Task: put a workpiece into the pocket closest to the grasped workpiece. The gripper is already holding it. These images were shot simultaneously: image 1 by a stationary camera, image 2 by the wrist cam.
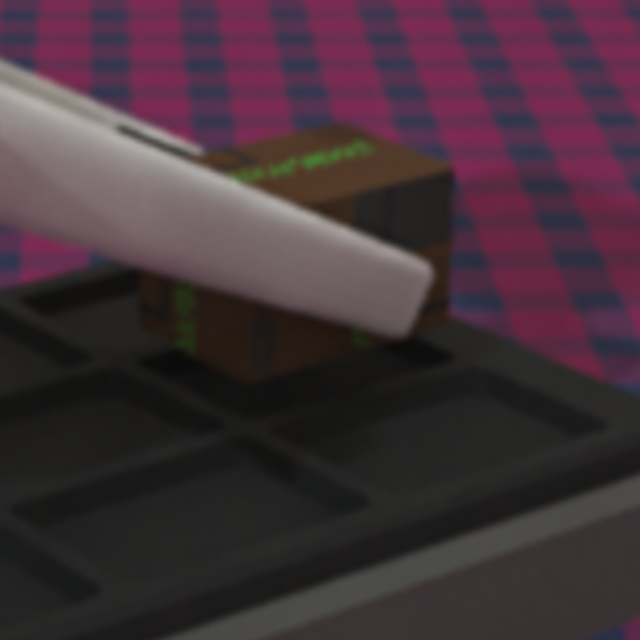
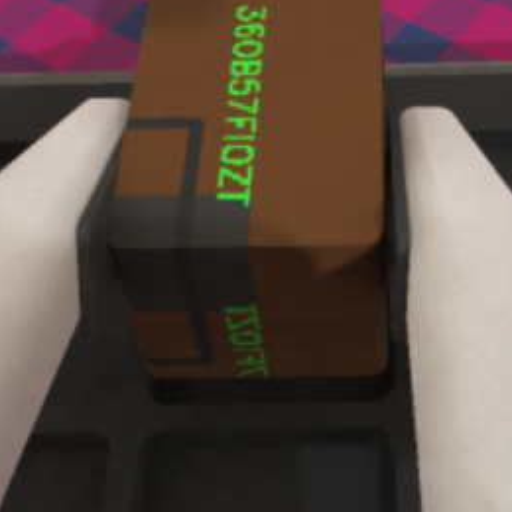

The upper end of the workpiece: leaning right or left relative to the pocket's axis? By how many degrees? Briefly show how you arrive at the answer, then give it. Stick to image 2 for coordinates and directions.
Leading end at (275, 233)
20 mm back along its center line: (260, 130)
If it were straight, that would be at (259, 130)
The difference has a component of 1.3 px right
At about 8.7 px/mm, that's 1.3 / 8.7 = 0.1 mm
Its upper end leans asin(0.1 / 20) = 0° that way
Final answer: 0 degrees
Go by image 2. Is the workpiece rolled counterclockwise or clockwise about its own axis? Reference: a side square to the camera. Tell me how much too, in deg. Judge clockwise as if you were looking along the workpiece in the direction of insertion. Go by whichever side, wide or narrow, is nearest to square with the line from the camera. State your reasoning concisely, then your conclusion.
Across its leading end, its midline runs from (164, 235) to (386, 232)
Square to the camera, that would run from (164, 250) to (384, 217)
So it's rolled about 10° clockwise
Final answer: 10 degrees clockwise
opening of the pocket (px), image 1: (297, 359)
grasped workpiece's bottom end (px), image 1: (294, 324)
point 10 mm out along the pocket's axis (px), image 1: (298, 298)
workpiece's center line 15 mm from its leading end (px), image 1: (296, 232)
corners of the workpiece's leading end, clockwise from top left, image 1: (134, 325), (337, 271), (454, 323), (247, 383)
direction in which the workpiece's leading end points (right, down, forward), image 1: [-0.01, 0.97, 0.23]
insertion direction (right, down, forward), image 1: [-0.01, 0.97, 0.23]
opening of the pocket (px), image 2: (279, 256)
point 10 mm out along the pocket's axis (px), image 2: (271, 210)
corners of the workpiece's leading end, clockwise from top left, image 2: (181, 116), (385, 112), (387, 375), (144, 378)
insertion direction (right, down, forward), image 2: [0.04, 0.68, 0.73]
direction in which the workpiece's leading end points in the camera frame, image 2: [0.03, 0.68, 0.73]
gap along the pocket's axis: 6.0 mm
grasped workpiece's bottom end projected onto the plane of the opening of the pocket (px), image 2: (279, 261)
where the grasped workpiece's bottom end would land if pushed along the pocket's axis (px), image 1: (294, 360)
